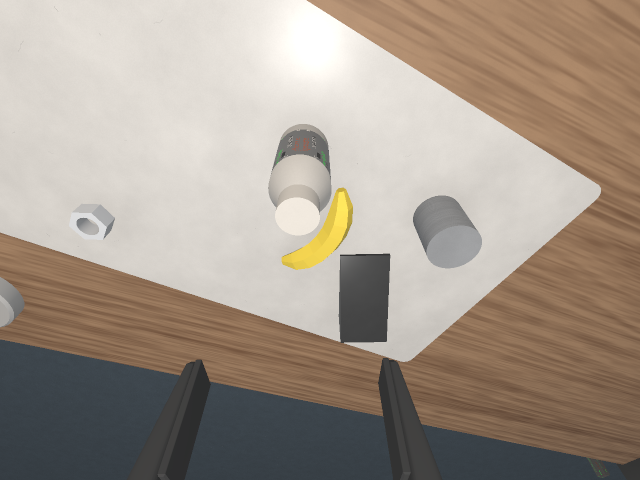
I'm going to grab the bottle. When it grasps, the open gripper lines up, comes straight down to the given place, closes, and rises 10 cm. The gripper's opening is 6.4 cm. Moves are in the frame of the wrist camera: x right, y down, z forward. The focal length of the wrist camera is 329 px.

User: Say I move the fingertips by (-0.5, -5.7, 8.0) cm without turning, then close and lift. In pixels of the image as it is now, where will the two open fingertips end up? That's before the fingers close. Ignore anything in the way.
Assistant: (243, 225) and (347, 225)

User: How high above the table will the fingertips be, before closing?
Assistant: 12.0 cm

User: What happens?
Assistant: The fingers miss it, and close on air.

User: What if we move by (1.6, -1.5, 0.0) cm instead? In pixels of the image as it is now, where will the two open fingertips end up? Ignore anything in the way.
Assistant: (250, 329) and (423, 328)

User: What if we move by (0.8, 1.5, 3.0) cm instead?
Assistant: (247, 378) and (385, 377)

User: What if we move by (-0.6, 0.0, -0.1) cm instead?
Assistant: (189, 374) and (365, 372)

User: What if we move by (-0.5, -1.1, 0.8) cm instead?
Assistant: (201, 335) and (363, 334)

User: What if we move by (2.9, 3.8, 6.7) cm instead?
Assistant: (297, 390) and (409, 389)

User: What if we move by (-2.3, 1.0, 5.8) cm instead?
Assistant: (202, 347) and (319, 346)

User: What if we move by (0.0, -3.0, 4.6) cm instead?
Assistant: (238, 276) and (363, 275)
